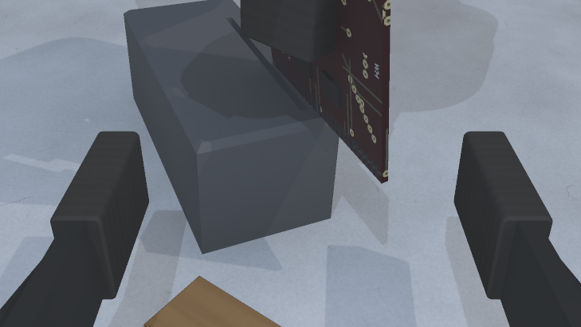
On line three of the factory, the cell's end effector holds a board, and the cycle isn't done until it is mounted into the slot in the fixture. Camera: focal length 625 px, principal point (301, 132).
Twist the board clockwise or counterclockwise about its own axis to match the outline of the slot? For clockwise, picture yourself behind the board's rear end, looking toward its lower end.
clockwise
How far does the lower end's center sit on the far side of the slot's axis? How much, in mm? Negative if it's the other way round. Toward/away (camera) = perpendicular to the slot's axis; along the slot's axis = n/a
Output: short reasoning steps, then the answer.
Lower end at (322, 115), slot at (262, 58)
Gap along the axis ≈ 0.3 mm
Pushed straight in, it lands at (322, 116)
Its miss has a component of 54.3 px toward the camera
Scale that way ≈ 1.96 px/mm
Offset = 54.3 / 1.96 = 27.7 mm
So: -27.7
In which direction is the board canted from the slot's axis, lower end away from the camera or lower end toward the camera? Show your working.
Lower end at (322, 115)
10 mm back along its center line: (320, 80)
If it were straight, that would be at (325, 79)
The difference has a component of 1.3 px toward the camera
At about 2.16 px/mm, that's 1.3 / 2.16 = 0.6 mm
Its rear end leans asin(0.6 / 10) = 3° that way, so its lower end points away from the camera
So: away
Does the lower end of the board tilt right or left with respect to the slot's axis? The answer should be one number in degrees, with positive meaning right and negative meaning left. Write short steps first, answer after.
Lower end at (322, 115)
10 mm back along its center line: (320, 80)
If it were straight, that would be at (325, 79)
The difference has a component of 5.4 px left
At about 4.3 px/mm, that's 5.4 / 4.3 = 1.3 mm
Its rear end leans asin(1.3 / 10) = 7° that way, so its lower end points right
So: 7
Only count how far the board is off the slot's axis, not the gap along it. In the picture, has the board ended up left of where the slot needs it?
No
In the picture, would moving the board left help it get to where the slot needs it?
Yes
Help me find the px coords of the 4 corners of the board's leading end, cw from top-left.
(274, 65), (279, 63), (385, 179), (379, 182)
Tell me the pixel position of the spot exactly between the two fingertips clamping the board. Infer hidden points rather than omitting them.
(312, 29)
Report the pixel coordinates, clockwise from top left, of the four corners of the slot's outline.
(225, 18), (232, 17), (307, 108), (299, 109)
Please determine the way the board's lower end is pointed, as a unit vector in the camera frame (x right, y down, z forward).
[0.07, 0.78, 0.62]
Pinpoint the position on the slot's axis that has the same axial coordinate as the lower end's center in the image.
(262, 57)
